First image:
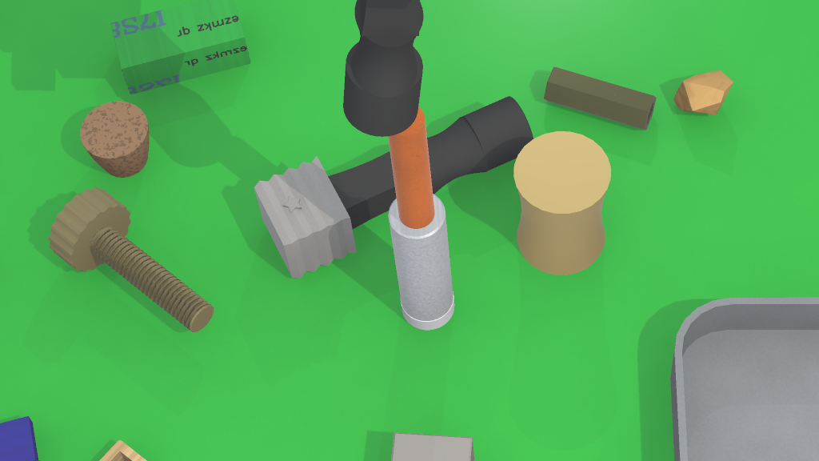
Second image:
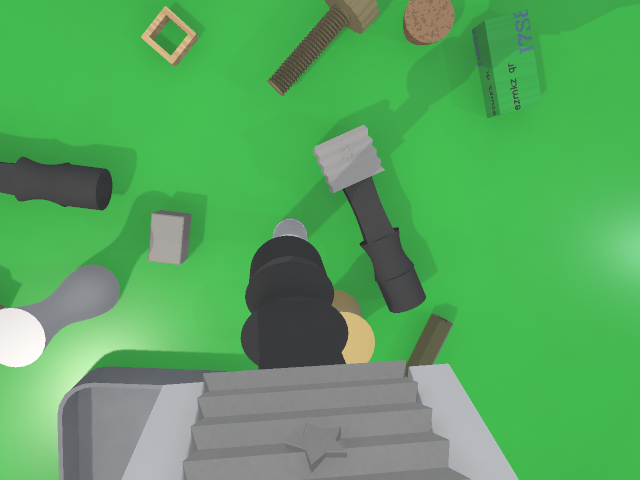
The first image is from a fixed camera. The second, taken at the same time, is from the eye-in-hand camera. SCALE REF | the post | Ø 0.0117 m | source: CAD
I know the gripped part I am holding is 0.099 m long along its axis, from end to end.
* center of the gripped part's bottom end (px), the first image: (380, 107)
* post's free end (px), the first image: (405, 119)
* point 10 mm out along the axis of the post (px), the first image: (403, 100)
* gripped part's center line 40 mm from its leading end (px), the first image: (388, 17)
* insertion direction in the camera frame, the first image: [0.06, 0.50, 0.86]
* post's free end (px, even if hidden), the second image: (287, 286)
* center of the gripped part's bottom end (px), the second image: (286, 270)
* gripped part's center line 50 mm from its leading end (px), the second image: (297, 356)
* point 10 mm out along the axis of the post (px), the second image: (287, 294)
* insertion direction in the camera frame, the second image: [-0.04, -0.15, 0.99]
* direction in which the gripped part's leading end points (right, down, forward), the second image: [-0.10, -0.29, 0.95]
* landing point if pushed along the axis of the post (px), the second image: (287, 265)
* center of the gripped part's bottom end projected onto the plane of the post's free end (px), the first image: (382, 120)
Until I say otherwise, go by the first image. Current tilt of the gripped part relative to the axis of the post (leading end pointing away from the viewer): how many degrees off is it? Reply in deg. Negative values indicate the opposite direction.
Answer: -3
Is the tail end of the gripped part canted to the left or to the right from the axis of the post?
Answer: right
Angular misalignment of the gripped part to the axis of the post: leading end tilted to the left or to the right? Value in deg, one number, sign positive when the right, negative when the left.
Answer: -8
